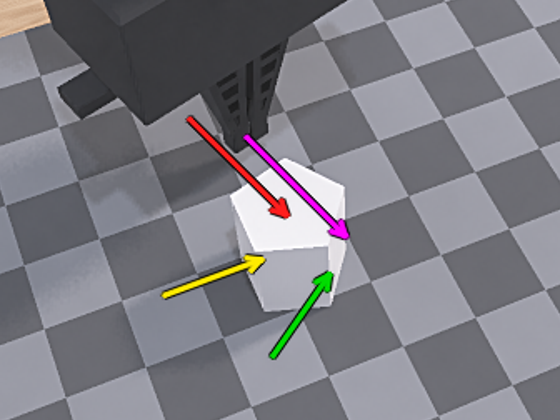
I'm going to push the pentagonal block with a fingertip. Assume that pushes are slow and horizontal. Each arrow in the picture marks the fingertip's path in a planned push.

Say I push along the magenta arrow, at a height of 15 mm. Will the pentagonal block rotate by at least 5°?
Yes.
